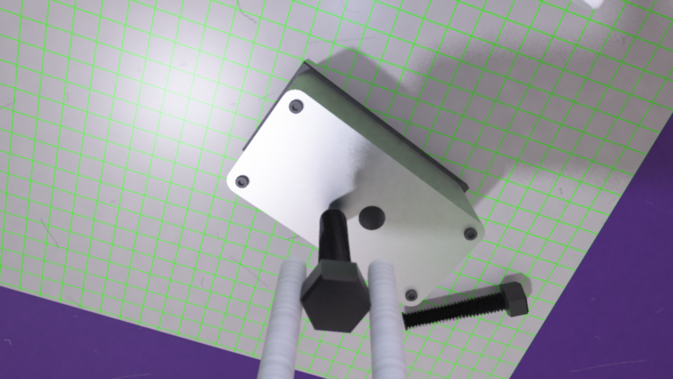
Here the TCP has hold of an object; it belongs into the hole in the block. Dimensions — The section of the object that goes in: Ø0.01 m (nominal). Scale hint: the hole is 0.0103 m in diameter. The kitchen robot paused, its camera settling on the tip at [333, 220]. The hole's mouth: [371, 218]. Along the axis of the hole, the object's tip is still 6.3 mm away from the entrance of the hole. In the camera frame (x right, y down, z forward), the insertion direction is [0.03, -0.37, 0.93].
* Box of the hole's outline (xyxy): [358, 205, 385, 230]
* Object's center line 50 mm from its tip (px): [335, 284]
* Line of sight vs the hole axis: 25°
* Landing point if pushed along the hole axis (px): [333, 213]
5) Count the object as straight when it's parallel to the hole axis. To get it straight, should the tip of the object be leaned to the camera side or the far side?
Lean it 6° to the camera side.
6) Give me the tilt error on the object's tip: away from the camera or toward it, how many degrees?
Away from the camera, 6°
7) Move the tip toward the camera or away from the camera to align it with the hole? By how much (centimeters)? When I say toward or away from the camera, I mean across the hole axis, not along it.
Away, 0.2 cm
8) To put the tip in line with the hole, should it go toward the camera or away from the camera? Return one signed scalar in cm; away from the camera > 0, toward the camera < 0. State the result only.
0.2
